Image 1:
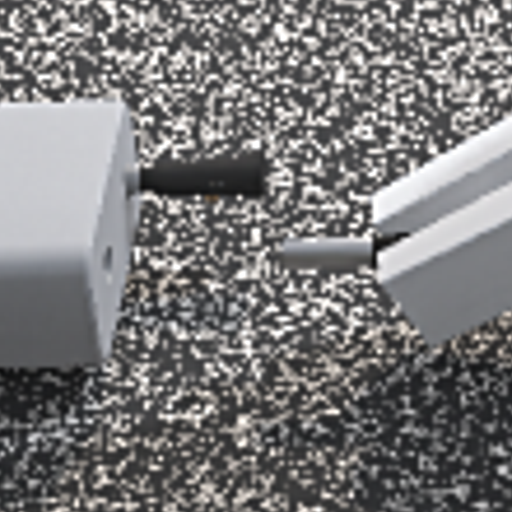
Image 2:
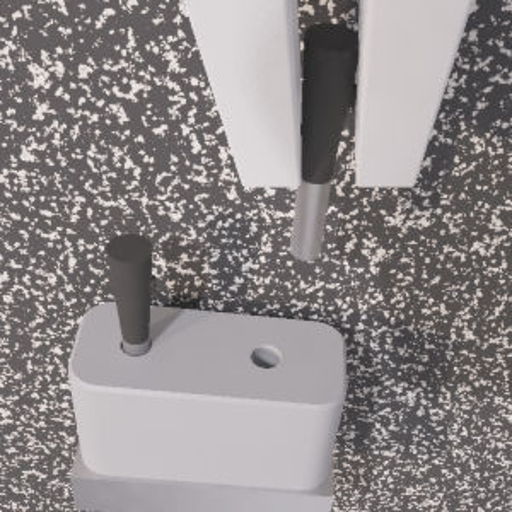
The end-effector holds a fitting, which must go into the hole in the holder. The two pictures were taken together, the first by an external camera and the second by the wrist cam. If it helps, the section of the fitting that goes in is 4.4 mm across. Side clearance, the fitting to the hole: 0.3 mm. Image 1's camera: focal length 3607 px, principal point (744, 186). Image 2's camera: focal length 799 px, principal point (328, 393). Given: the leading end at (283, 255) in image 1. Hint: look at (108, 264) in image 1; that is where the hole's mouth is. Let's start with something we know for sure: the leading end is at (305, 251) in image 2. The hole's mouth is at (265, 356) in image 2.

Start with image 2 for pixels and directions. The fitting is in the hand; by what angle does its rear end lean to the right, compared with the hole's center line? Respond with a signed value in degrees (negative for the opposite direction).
-0.3
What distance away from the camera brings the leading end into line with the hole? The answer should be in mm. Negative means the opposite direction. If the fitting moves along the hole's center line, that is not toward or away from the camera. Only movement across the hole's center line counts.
3.2
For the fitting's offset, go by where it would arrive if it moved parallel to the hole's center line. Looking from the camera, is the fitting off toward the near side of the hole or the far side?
Near side
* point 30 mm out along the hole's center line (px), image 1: (313, 257)
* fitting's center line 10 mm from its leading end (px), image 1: (352, 252)
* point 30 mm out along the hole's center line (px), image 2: (281, 213)
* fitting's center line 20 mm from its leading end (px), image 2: (321, 127)
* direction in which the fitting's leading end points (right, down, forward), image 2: [-0.13, 0.65, 0.75]
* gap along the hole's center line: 26.3 mm
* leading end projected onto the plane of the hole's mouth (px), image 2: (287, 373)
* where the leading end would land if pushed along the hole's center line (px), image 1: (102, 261)
